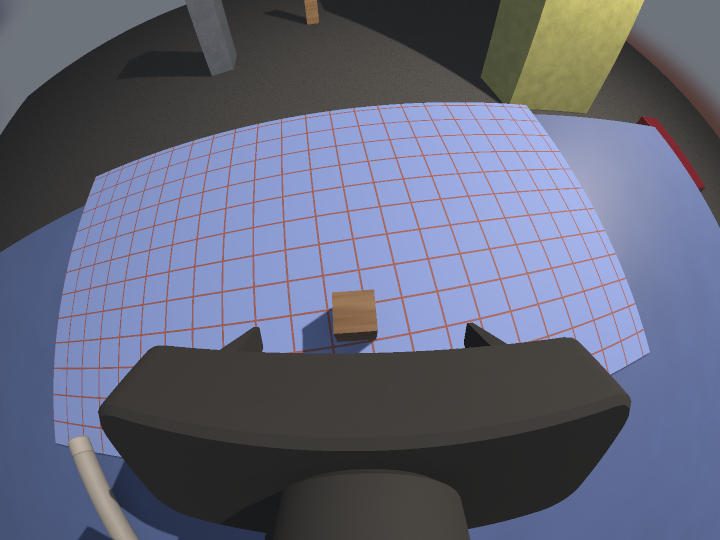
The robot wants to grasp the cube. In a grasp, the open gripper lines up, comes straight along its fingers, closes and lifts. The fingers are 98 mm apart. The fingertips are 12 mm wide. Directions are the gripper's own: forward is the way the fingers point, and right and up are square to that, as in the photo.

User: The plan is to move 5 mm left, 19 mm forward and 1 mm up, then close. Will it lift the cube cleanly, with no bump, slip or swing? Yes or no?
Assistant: Yes

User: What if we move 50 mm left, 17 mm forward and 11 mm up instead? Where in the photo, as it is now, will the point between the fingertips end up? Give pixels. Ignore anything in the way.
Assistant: (265, 300)
